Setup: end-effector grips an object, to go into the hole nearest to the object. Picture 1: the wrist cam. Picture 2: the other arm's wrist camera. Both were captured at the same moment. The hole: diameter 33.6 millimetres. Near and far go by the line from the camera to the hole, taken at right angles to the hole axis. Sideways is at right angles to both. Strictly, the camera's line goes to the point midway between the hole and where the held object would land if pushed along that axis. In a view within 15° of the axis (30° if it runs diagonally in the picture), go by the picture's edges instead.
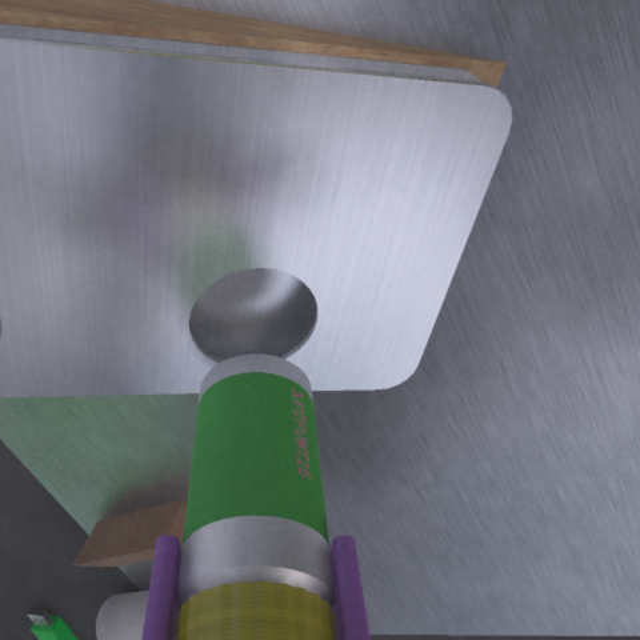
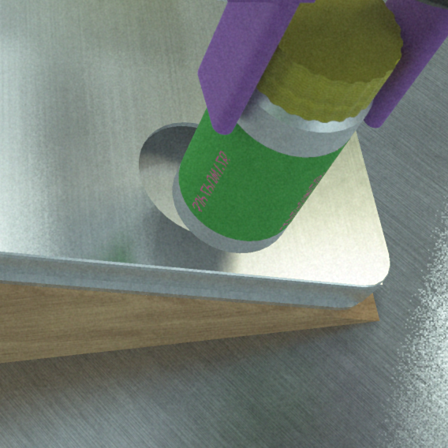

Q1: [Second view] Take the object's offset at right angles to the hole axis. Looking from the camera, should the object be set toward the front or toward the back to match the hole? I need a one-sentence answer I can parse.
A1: It should be set toward the back.
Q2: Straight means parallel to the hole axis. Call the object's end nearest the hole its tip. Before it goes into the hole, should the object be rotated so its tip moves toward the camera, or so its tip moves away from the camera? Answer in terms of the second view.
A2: It should be rotated so its tip moves toward the camera.
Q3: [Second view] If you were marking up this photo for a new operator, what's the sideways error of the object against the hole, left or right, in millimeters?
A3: Right, 9 mm
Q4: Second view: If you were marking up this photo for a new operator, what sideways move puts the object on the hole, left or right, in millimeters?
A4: Left, 9 mm
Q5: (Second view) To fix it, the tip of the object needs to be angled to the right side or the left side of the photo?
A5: It needs to be angled to the left side.
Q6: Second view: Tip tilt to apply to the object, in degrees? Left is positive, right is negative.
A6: +5°
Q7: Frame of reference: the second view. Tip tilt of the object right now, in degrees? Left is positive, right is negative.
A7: -5°
